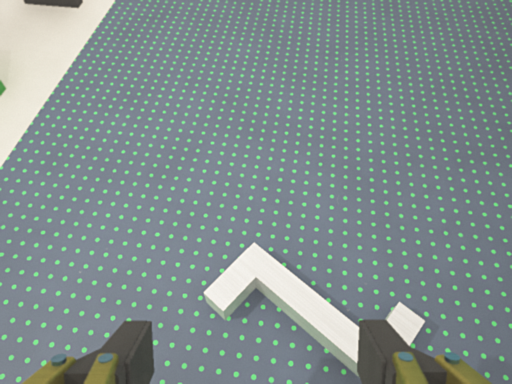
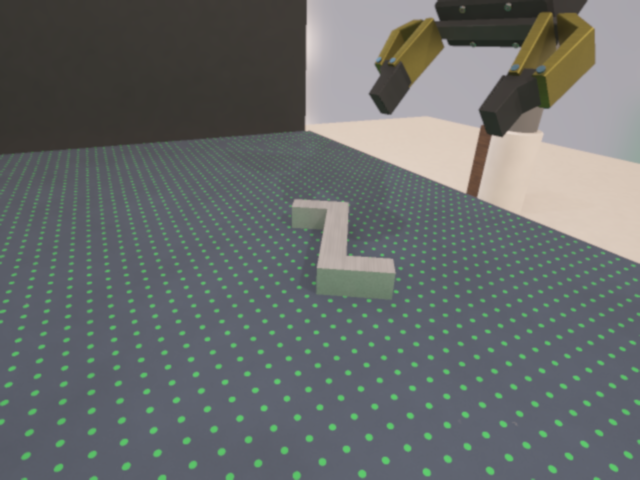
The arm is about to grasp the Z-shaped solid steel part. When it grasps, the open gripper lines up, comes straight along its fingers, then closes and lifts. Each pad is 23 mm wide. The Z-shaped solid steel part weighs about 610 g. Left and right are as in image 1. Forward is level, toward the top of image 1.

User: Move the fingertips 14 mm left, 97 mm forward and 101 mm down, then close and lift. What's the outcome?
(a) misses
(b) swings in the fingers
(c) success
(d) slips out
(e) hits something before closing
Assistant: d

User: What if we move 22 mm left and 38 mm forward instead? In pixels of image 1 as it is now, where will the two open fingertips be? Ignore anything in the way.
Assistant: (118, 259) and (296, 258)

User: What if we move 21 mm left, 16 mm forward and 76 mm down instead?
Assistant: (150, 348) and (289, 348)
